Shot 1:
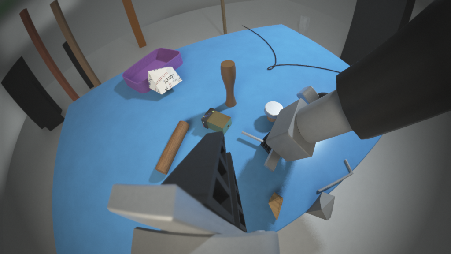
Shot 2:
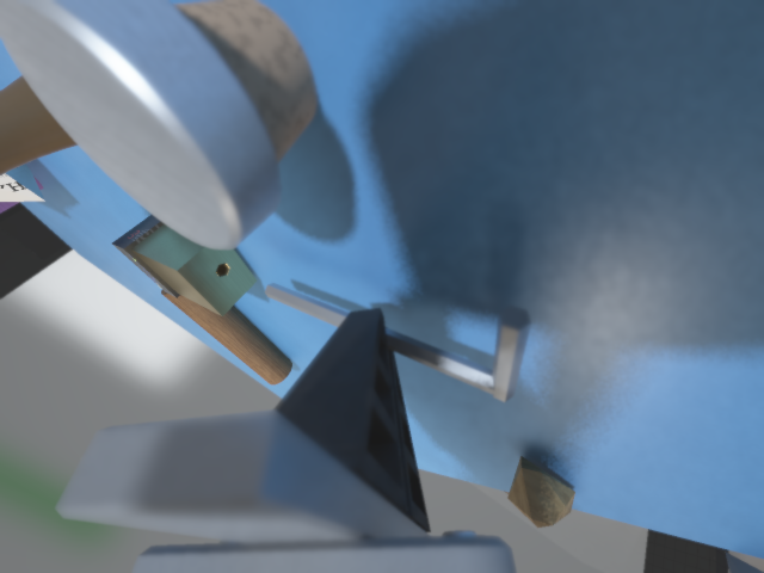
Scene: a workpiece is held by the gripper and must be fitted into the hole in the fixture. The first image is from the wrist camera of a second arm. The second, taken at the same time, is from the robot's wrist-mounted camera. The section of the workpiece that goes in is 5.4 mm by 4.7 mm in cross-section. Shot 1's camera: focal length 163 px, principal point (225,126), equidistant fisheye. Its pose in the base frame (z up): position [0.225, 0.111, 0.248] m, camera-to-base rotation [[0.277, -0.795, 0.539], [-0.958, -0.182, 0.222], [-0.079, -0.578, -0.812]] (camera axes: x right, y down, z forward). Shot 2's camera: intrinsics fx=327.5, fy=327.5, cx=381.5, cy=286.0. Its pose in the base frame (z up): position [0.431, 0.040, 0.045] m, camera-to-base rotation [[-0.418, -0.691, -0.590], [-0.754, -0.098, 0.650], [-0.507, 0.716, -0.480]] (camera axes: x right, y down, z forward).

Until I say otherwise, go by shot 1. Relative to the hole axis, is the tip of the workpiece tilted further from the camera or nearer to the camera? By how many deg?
0 degrees
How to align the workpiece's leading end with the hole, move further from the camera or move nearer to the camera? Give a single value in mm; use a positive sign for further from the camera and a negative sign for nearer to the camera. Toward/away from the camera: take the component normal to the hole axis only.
0.0
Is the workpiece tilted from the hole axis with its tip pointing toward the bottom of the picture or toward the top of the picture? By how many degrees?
1 degree up
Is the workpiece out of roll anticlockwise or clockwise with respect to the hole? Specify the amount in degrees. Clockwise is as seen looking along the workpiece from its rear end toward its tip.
0 degrees
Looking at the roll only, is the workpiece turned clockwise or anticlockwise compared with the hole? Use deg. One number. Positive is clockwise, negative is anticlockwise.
0
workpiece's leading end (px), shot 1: (241,132)
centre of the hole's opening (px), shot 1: (228,126)
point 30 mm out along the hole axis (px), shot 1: (243,132)
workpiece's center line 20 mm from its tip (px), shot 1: (252,136)
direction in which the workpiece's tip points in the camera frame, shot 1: [-0.85, -0.39, 0.36]
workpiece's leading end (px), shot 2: (270,289)
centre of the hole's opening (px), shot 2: (223,270)
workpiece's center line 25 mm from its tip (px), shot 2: (323,311)
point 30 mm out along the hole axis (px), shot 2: (274,291)
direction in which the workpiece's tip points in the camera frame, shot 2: [-0.84, -0.28, 0.47]
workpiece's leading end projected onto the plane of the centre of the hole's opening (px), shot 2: (223,270)
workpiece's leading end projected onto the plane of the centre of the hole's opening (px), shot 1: (228,126)
